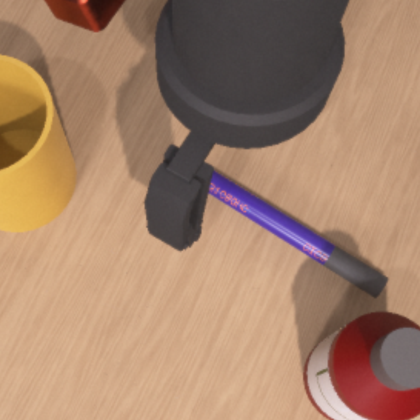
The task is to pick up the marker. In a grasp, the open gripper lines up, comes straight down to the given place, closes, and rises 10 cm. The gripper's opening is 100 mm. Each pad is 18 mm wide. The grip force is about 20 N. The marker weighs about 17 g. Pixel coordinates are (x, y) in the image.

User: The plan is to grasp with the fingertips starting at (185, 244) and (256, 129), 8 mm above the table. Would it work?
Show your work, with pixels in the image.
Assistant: Way in: clear.
The fingers overlap it by 8 mm from their tips.
Width at the pads: 16 mm
Once gripped, the pads press on it about 5° from head-on.
Weight: about 17 g
Center of mass: (291, 231), 57 mm horizontally from the middle of where it's gripped
The pads can hold that.
Answer: Yes
